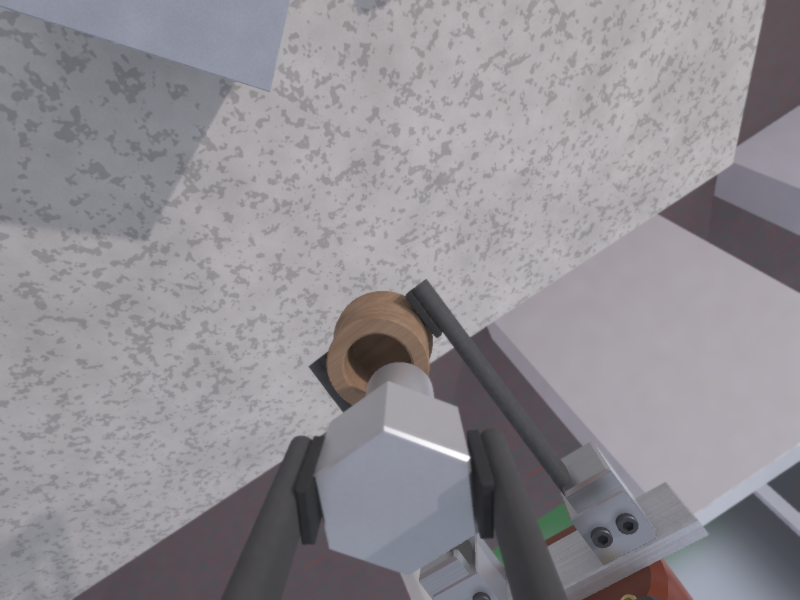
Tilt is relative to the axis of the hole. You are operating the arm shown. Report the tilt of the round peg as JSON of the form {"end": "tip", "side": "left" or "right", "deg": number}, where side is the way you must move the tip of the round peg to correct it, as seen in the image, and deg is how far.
{"end": "tip", "side": "right", "deg": 2}
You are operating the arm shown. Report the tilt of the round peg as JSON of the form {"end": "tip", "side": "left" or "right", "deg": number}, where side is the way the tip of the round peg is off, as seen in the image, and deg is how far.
{"end": "tip", "side": "left", "deg": 2}
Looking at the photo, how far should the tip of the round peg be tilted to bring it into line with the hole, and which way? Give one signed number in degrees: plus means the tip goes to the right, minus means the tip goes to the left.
2°
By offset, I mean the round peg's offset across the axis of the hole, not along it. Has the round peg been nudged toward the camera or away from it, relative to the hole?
Away from it
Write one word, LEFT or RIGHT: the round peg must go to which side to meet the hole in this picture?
LEFT
